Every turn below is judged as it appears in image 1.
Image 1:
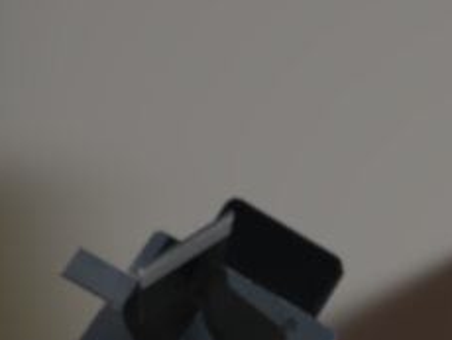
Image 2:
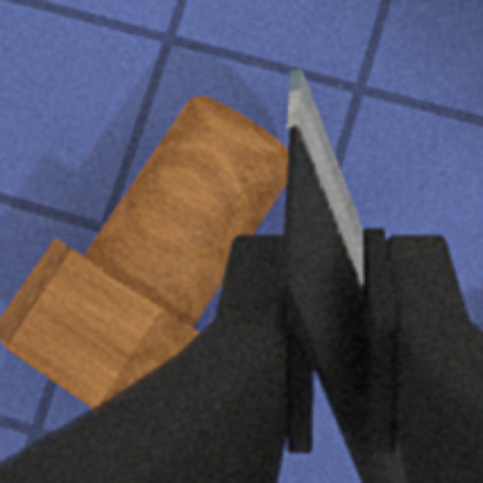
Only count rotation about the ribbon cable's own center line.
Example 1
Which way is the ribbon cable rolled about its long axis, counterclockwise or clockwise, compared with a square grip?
clockwise
